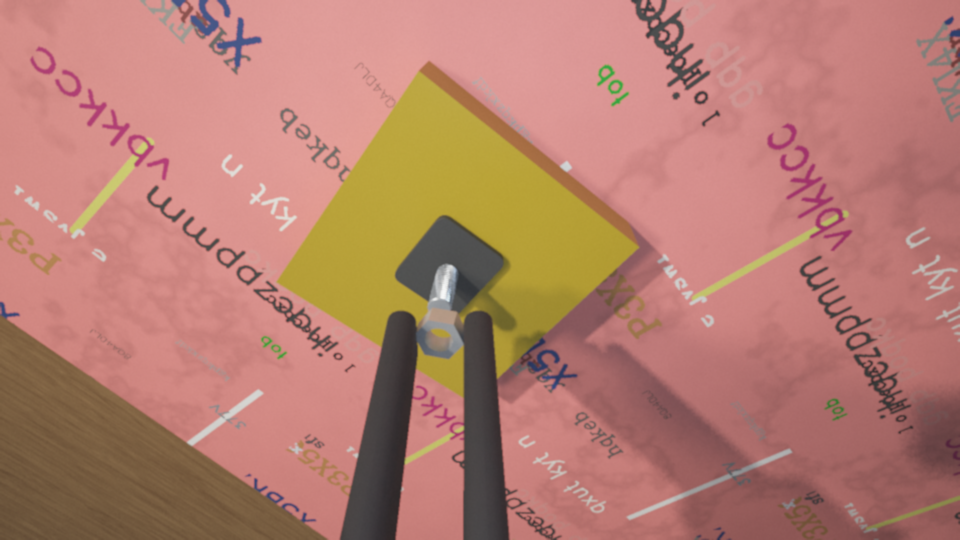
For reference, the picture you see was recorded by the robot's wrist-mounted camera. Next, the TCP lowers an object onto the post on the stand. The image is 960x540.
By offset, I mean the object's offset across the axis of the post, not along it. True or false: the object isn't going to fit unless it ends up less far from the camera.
False

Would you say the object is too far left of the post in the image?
No

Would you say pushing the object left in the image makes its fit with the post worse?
No

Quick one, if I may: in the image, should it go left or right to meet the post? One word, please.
left
